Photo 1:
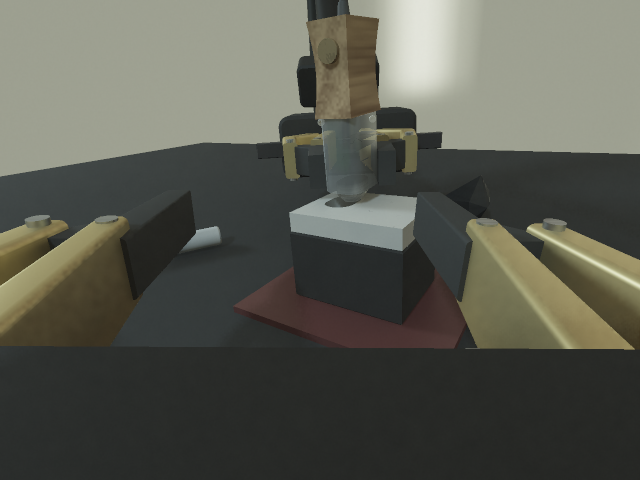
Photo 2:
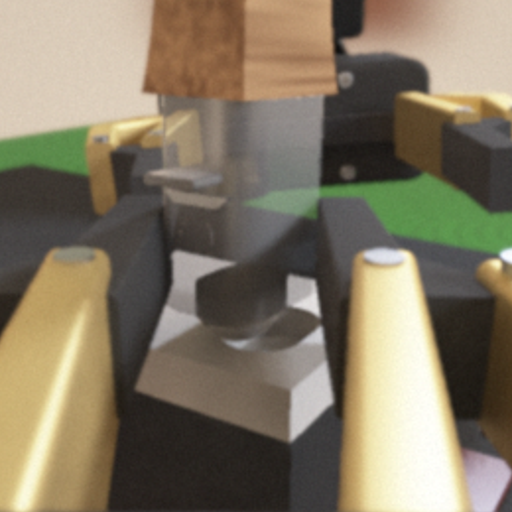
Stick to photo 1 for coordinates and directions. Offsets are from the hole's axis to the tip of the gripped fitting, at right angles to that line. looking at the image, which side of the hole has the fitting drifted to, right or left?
right
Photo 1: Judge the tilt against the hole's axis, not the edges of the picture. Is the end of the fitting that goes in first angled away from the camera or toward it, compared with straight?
away
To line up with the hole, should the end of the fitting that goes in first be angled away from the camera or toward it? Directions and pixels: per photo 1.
toward
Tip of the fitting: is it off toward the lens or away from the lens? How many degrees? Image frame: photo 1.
Away from the lens, 3°
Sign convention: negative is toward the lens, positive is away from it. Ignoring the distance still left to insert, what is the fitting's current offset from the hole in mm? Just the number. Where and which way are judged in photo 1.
2.4
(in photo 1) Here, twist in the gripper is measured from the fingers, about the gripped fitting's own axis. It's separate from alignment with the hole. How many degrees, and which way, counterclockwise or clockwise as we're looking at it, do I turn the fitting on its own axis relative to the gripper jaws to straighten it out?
31 degrees counterclockwise
